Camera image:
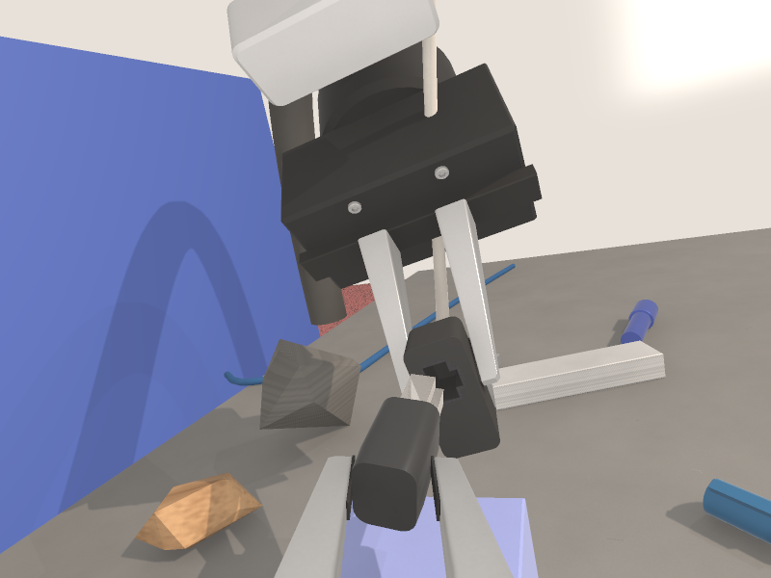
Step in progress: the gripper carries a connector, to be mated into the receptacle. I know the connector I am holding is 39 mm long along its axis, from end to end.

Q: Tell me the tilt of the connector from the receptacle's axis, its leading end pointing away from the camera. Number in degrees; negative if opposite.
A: -4
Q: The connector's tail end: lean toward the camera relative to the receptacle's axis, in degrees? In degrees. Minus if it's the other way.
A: -4
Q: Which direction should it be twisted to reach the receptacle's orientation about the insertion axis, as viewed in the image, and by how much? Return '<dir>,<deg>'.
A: counterclockwise,22
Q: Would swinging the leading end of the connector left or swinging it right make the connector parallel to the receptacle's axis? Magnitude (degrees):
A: left, 8 degrees
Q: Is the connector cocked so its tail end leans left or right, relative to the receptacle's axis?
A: left
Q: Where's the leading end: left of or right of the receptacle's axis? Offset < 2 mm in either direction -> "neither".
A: left
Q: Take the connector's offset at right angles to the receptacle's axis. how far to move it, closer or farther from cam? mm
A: farther, 2.0 mm
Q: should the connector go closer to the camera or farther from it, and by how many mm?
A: farther from the camera, 2.0 mm
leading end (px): (423, 393)
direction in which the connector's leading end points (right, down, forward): [0.27, -0.34, 0.90]
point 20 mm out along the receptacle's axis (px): (438, 420)
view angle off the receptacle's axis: 28 degrees
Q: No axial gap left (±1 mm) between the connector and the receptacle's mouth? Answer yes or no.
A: no
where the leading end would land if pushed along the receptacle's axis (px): (425, 374)
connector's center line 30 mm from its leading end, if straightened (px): (414, 464)
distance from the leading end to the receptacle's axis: 5.1 mm
